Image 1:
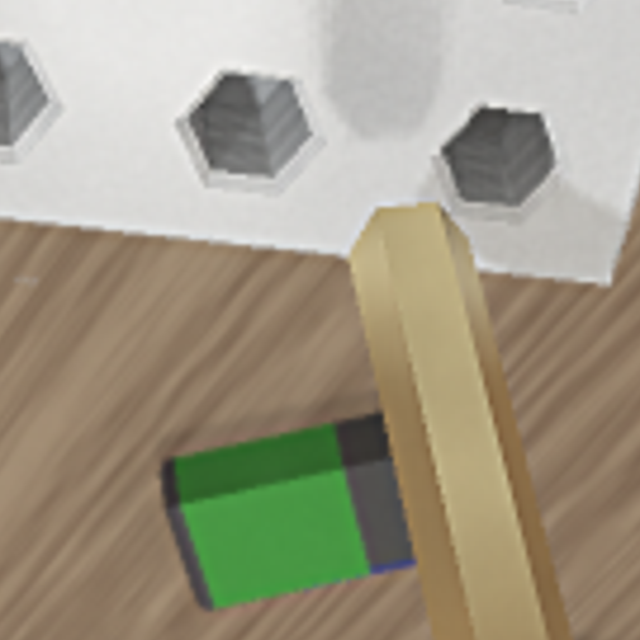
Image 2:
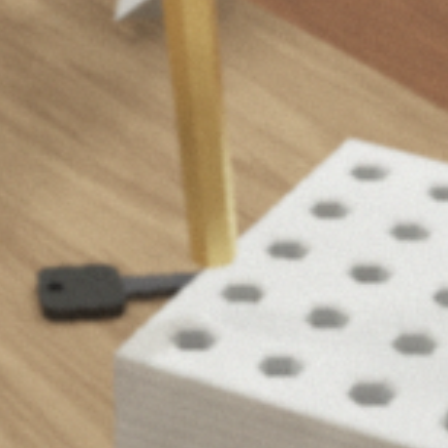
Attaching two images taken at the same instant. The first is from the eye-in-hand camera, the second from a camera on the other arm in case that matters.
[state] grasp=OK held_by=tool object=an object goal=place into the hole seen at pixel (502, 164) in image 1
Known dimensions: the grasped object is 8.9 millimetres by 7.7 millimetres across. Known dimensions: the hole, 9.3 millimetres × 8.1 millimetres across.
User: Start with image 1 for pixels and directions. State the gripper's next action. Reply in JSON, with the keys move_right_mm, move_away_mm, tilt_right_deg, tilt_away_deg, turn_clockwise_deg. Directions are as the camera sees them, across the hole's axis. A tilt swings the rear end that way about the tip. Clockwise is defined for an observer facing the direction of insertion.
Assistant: {"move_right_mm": 8.3, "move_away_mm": 3.3, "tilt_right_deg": 1, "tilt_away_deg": -7, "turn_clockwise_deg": 15}
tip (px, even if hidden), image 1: (407, 241)
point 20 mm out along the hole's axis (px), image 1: (551, 324)
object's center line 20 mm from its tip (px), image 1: (455, 442)
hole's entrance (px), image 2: (193, 336)
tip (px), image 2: (215, 260)
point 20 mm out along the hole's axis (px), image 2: (196, 235)
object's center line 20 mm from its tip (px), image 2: (204, 155)
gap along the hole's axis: 10.8 mm
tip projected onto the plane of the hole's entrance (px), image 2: (213, 313)
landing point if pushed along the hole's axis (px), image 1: (385, 157)
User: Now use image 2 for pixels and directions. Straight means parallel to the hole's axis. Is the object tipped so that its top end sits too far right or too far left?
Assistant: left
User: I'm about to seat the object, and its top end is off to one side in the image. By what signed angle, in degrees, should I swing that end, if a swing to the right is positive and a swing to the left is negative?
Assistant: 7°
